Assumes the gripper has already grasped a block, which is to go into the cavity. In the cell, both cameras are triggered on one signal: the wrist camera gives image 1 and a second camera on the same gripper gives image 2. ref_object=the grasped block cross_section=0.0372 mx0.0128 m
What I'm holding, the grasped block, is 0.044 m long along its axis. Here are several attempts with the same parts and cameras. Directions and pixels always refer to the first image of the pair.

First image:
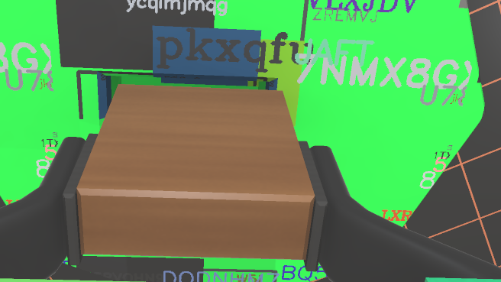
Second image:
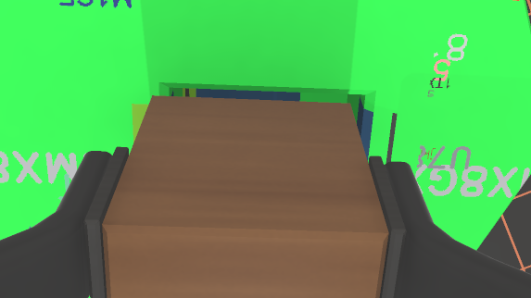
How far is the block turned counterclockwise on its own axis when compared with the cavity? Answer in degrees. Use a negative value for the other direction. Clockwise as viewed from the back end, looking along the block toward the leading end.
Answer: 0

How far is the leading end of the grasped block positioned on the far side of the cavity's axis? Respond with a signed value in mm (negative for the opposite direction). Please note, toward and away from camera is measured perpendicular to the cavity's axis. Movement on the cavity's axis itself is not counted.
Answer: 0.0

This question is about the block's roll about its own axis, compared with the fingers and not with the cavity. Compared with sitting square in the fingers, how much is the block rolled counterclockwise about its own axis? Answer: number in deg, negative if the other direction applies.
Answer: 0
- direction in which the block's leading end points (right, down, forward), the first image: [-0.03, -0.41, 0.91]

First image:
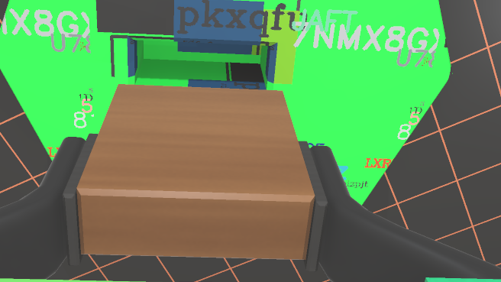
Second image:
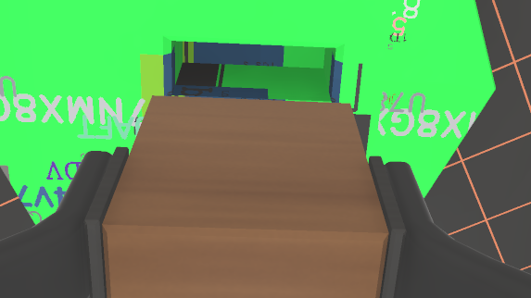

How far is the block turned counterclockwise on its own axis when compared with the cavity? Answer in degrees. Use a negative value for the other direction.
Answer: 0

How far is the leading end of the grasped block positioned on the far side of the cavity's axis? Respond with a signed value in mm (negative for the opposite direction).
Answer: 0.0

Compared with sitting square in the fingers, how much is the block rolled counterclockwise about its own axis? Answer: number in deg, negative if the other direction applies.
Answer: 0
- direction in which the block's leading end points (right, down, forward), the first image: [-0.03, -0.41, 0.91]

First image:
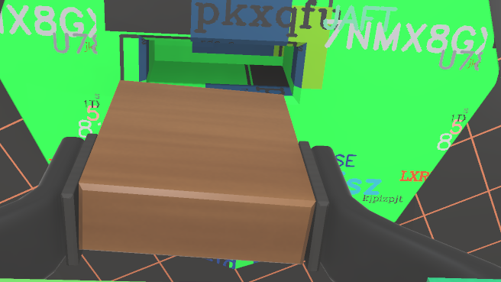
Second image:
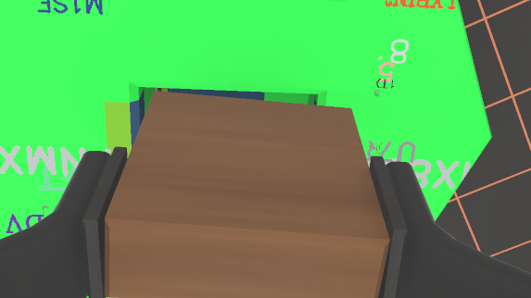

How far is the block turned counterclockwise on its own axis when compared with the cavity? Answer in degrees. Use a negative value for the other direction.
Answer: -3

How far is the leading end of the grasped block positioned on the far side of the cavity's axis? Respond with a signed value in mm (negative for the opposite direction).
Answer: 5.0

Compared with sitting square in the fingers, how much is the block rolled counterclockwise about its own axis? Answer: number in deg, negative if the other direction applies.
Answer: -3
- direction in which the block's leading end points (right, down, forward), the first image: [-0.03, -0.41, 0.91]

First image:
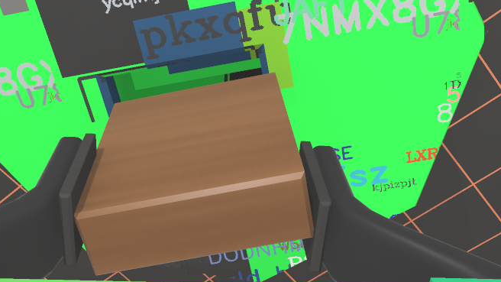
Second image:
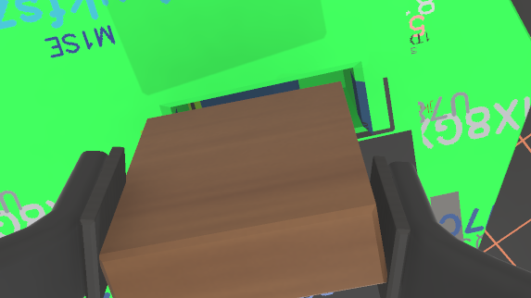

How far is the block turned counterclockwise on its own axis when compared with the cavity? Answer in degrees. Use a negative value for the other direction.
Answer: 0

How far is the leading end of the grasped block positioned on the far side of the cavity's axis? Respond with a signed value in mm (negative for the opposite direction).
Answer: 1.1

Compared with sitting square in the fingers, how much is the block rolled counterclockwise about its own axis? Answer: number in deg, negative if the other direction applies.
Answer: 14
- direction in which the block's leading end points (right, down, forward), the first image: [-0.03, -0.41, 0.91]

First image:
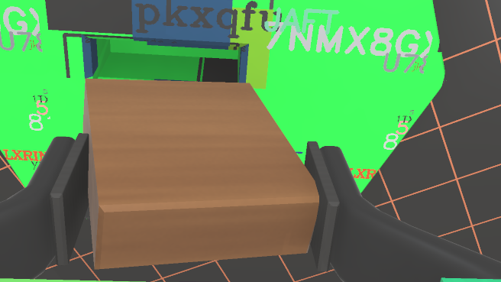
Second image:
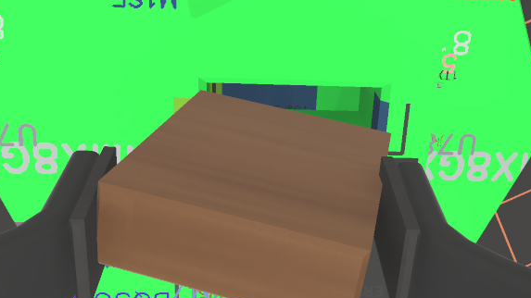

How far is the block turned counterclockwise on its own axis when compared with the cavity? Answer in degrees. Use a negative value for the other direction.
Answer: -6

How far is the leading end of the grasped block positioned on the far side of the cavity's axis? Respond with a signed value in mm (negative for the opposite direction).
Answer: 0.5

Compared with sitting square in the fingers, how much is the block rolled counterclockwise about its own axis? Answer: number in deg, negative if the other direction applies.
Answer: -6
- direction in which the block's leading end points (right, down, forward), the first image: [-0.26, -0.48, 0.84]

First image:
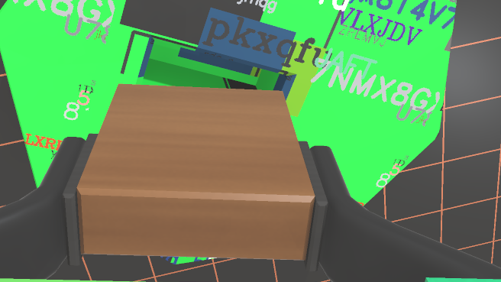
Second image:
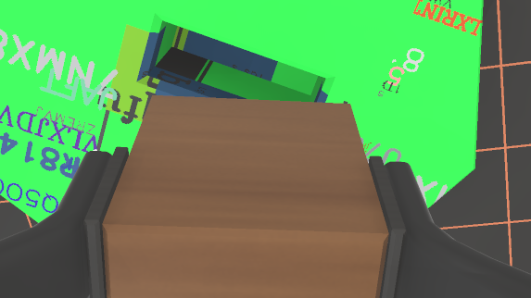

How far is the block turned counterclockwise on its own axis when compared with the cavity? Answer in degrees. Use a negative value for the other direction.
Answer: 15

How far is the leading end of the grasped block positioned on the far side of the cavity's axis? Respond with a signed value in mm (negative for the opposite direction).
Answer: -3.9

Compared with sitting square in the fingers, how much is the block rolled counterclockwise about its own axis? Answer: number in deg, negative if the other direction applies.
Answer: 0
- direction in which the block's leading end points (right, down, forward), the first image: [-0.03, -0.41, 0.91]
